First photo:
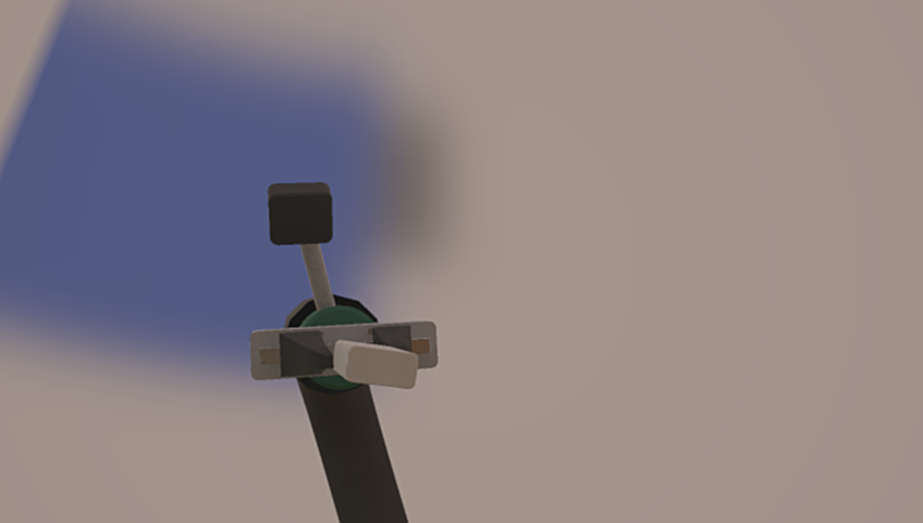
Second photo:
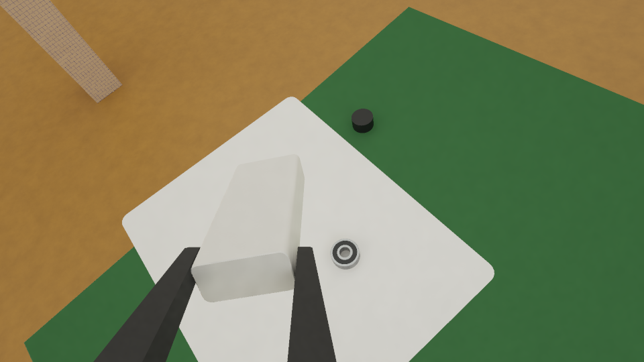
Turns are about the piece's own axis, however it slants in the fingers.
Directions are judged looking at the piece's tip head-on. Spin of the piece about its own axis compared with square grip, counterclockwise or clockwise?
Clockwise
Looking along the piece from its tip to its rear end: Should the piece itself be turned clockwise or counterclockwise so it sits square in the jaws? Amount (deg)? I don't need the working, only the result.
Counterclockwise, 11°
